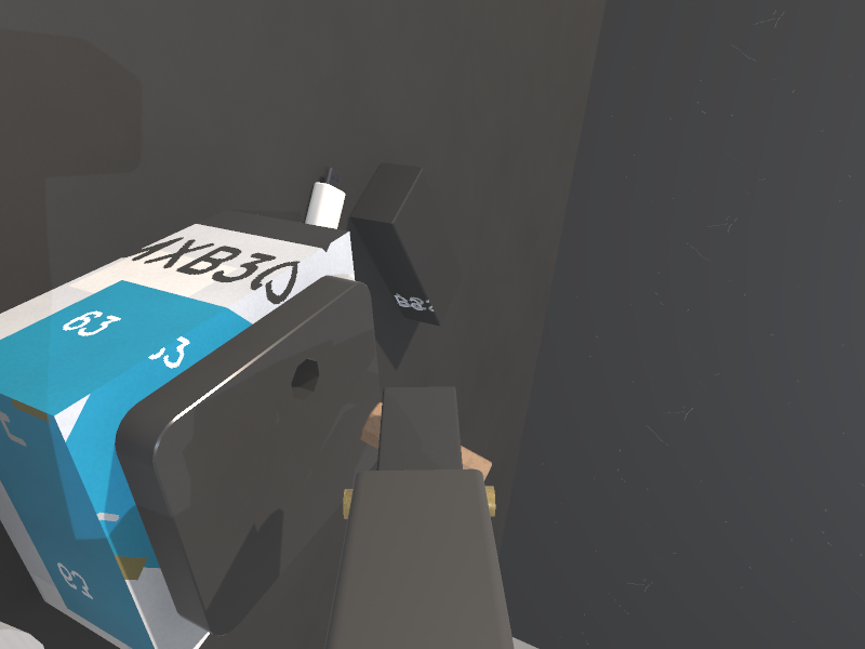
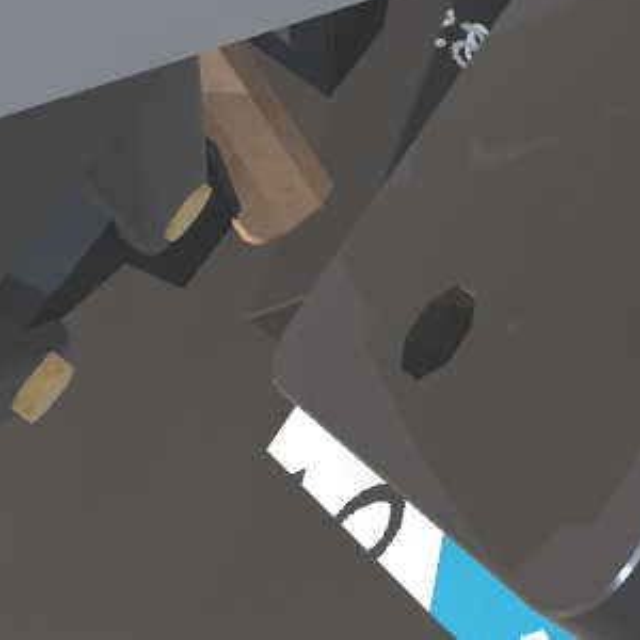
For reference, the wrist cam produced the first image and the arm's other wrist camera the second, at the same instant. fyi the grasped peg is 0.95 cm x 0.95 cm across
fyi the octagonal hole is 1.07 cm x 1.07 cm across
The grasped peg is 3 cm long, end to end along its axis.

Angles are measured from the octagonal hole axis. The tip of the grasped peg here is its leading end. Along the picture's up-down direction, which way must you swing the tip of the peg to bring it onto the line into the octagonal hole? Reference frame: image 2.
Upward

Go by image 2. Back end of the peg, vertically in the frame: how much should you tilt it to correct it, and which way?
20°, down

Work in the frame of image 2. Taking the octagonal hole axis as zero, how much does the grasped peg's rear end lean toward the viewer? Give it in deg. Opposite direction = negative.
-6

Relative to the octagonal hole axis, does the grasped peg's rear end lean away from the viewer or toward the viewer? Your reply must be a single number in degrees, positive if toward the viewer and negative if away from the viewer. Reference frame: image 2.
-6

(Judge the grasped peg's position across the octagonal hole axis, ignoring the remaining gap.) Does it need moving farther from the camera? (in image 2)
Yes.
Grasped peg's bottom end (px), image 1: (370, 420)
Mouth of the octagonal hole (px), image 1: (305, 379)
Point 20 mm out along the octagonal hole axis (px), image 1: (371, 399)
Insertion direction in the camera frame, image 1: [-0.88, -0.21, 0.42]
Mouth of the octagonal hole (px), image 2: (437, 331)
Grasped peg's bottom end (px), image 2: (291, 216)
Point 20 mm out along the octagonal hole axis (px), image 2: (295, 228)
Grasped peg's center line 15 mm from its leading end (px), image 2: (206, 87)
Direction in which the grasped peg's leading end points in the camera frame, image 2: [0.53, 0.83, 0.19]
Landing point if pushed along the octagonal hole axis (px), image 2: (466, 343)
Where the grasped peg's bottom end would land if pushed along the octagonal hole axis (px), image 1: (290, 394)

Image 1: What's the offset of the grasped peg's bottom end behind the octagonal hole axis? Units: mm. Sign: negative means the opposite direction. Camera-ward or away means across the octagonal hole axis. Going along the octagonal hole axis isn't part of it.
-4.2

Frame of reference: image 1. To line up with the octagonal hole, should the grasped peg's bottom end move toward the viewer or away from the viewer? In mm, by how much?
Away, 4.2 mm
